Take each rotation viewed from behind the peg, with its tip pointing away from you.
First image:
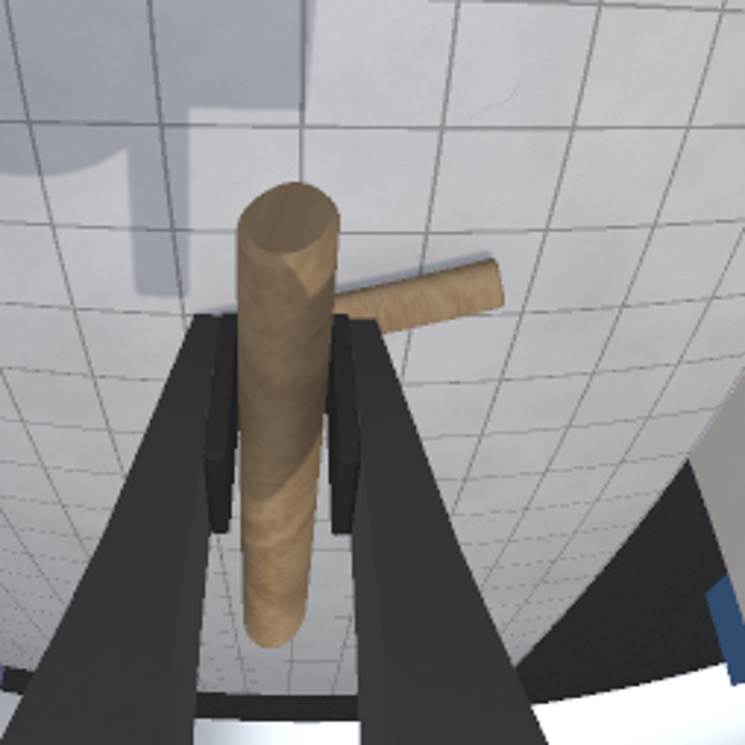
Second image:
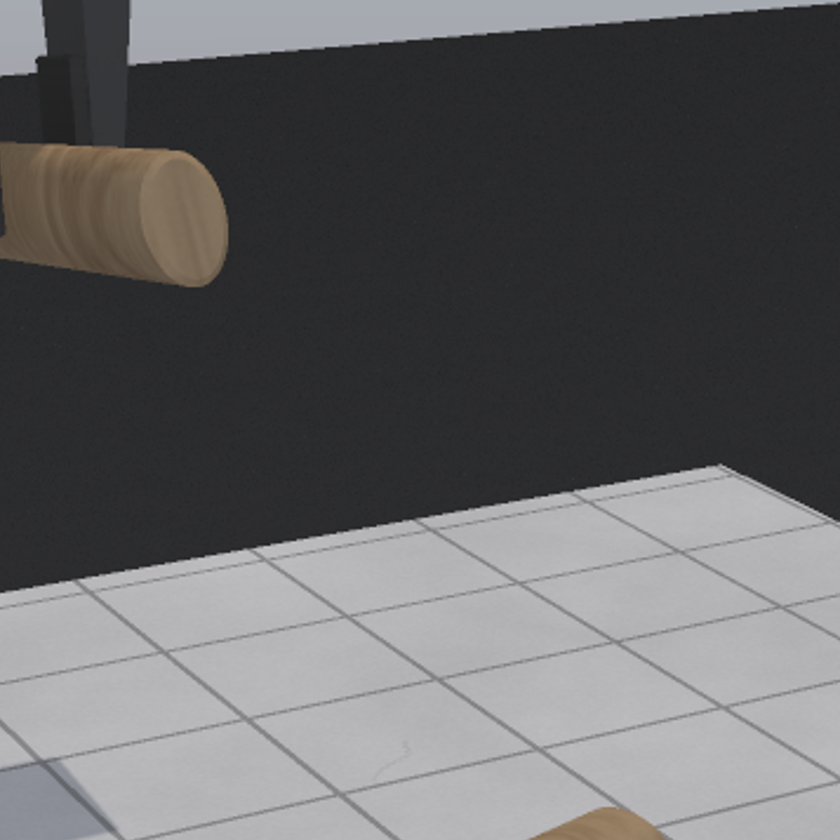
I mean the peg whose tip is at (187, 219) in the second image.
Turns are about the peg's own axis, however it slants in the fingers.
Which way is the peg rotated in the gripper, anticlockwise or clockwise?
clockwise
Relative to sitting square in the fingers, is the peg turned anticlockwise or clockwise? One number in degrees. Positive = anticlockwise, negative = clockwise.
-10
